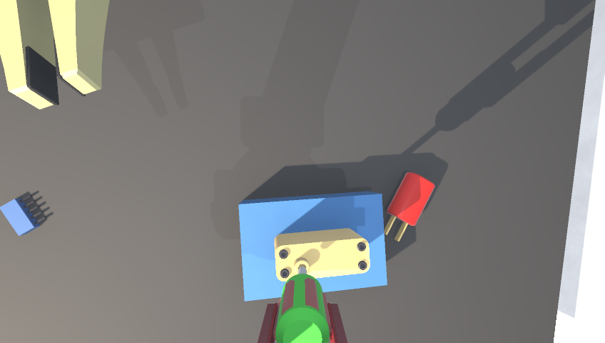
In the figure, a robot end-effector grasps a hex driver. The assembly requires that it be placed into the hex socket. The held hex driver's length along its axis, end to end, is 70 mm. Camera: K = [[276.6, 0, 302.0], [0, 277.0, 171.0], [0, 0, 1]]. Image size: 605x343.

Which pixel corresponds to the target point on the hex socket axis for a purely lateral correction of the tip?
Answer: (303, 271)
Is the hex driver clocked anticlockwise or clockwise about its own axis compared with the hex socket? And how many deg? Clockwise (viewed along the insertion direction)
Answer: Unclear from this view: somewhere between 9° clockwise and 20° anticlockwise. I'd look again from closer, or from another side.
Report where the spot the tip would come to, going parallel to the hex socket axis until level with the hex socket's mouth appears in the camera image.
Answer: (301, 267)
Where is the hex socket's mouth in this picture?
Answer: (302, 267)
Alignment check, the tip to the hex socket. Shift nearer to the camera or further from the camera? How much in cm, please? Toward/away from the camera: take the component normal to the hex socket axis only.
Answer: Further, 0.06 cm
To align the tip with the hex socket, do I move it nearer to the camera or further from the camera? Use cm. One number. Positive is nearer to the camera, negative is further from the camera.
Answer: -0.06
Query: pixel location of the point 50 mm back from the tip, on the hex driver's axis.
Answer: (302, 311)
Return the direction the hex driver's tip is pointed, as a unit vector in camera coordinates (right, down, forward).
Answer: [0.00, 0.00, 1.00]
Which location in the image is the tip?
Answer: (302, 270)
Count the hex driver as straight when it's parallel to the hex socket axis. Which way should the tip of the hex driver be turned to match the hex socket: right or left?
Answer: Left
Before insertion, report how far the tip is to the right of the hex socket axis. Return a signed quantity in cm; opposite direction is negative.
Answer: -0.03
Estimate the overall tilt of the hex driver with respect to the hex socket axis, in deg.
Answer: 7°
